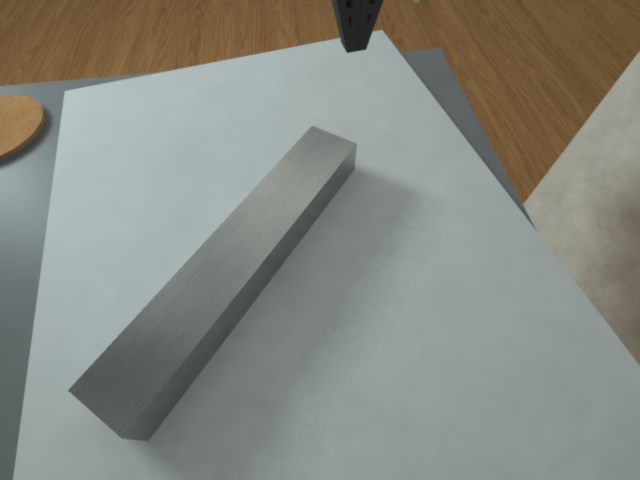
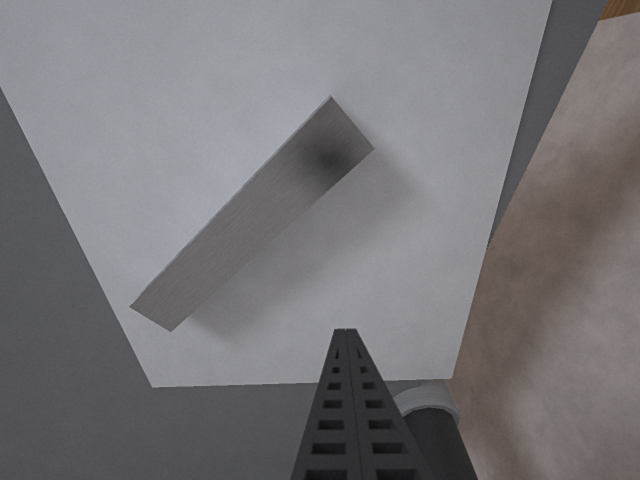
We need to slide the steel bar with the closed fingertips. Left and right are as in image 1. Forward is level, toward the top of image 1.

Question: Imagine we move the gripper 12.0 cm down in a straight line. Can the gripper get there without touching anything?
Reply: Yes
